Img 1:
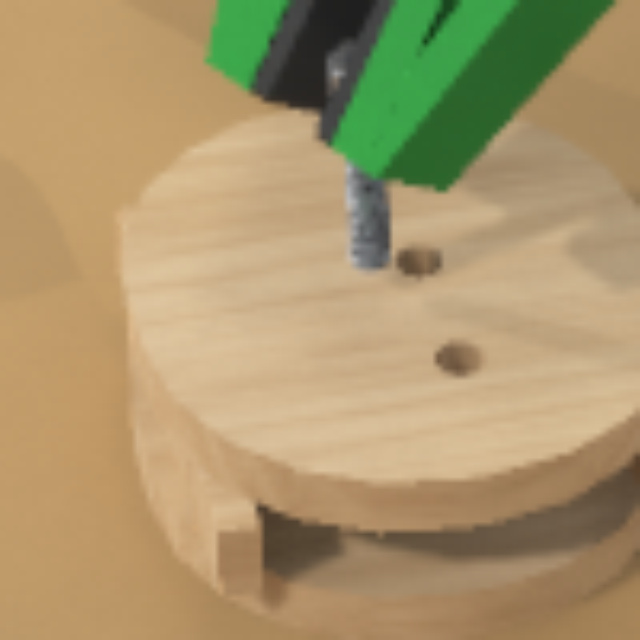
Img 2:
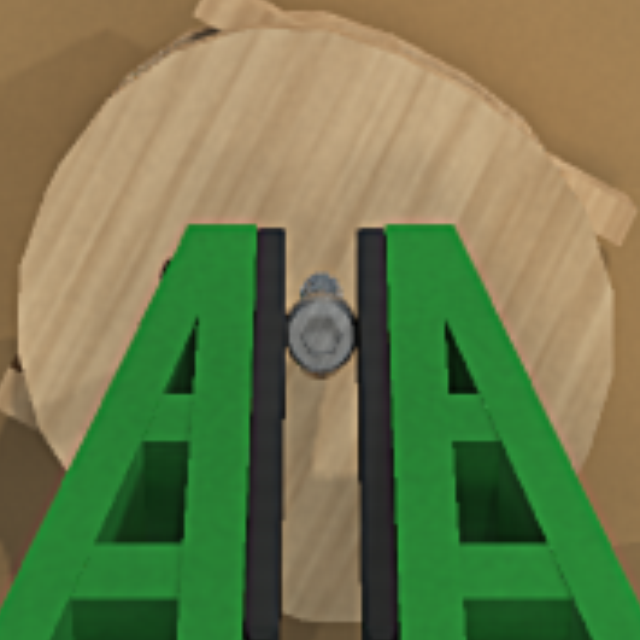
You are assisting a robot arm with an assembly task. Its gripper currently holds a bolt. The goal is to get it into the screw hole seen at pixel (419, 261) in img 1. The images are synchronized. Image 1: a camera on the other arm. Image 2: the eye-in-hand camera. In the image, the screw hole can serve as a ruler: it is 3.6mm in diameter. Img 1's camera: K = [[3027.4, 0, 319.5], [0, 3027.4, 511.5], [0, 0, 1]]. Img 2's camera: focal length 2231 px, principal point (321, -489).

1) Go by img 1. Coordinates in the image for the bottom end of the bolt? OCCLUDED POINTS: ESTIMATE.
(370, 259)
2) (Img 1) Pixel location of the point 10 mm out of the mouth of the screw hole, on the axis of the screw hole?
(422, 150)
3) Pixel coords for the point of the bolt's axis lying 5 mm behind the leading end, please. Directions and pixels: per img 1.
(368, 206)
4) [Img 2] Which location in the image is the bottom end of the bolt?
(321, 293)
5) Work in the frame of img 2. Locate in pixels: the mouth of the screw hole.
(319, 353)
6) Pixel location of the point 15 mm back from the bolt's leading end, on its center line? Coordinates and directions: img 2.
(321, 328)
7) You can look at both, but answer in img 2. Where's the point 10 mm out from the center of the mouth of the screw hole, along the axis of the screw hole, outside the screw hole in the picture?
(319, 389)
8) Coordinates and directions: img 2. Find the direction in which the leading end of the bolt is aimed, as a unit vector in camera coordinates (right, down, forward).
[0.00, 0.20, 0.98]
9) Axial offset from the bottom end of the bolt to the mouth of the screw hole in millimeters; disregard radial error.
2.6 mm
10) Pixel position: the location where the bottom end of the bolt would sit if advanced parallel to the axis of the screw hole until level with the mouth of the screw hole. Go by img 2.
(321, 286)
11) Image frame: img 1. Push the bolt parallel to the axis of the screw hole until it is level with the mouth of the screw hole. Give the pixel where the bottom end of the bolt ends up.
(369, 287)
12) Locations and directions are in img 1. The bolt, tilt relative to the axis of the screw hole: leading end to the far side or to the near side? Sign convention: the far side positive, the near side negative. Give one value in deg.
2.4
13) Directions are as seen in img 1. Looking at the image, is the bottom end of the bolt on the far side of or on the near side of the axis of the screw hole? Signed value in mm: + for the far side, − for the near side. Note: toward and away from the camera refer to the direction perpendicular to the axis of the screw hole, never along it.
-3.1
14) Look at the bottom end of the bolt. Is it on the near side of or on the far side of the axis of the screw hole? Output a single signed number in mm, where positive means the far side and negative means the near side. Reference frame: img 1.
-3.1
